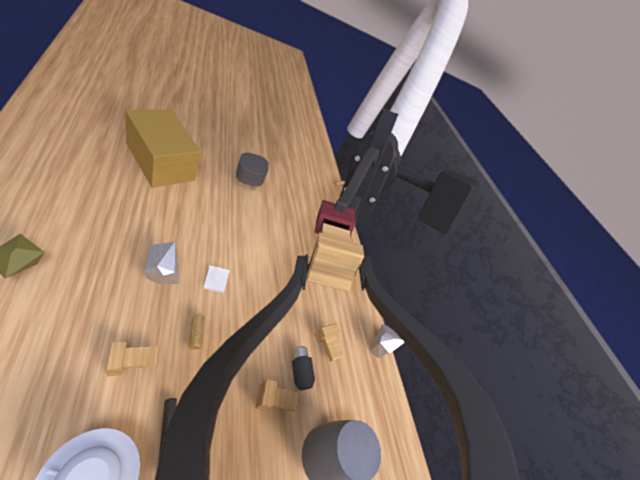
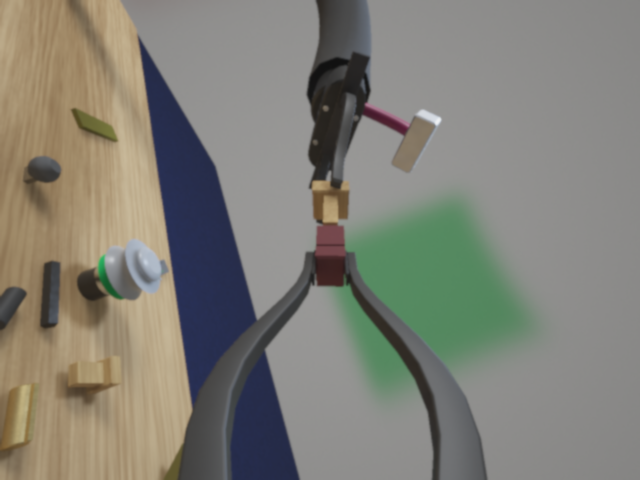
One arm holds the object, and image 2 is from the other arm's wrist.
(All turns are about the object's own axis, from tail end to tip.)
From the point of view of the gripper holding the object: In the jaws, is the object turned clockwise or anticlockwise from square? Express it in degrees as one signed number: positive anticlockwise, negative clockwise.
-18

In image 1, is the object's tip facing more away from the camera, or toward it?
Away

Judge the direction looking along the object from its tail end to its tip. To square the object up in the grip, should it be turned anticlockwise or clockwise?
Anticlockwise

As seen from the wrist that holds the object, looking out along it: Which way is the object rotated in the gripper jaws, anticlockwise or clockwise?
Clockwise
